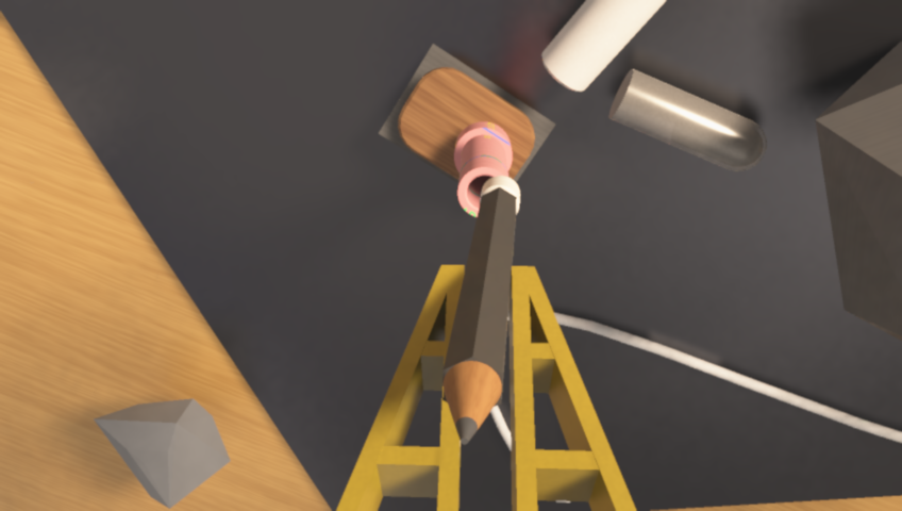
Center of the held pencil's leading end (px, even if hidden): (500, 192)
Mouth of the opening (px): (484, 192)
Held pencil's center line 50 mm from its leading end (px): (487, 285)
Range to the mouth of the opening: 19.4 cm
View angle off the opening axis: 15°
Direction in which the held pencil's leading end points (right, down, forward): [0.10, -0.36, 0.93]
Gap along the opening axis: 23 mm
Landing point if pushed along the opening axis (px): (498, 167)
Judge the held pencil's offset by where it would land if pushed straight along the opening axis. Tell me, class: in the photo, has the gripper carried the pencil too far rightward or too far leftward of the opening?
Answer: It has carried it too far rightward.
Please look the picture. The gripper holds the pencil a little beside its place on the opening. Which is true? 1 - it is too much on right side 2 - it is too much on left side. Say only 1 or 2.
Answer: 1
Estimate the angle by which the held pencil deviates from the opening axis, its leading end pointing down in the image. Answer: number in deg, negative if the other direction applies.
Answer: -1
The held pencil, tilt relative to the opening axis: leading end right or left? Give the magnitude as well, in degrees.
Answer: Right, 4°
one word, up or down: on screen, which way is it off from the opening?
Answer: up
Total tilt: 4°
